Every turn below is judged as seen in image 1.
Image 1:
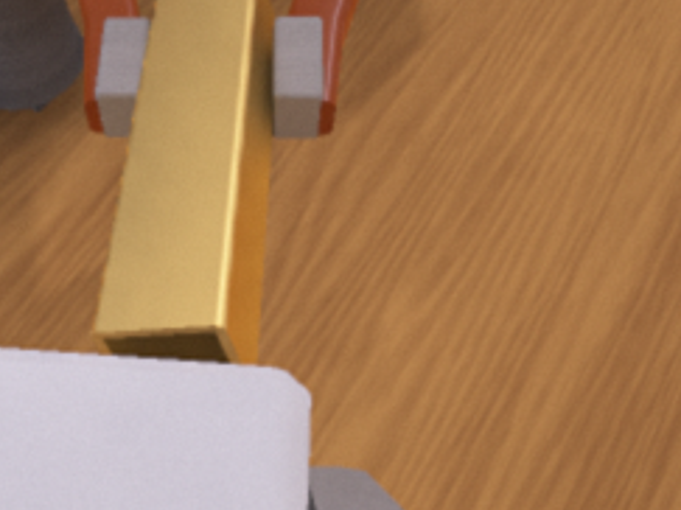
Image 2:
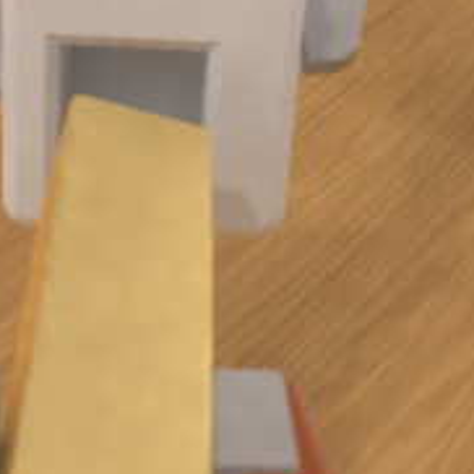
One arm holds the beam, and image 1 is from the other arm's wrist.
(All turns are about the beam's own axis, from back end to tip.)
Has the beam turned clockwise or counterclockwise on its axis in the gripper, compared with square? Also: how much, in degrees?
counterclockwise, 13°
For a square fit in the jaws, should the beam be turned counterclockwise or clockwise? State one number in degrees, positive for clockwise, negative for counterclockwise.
+13
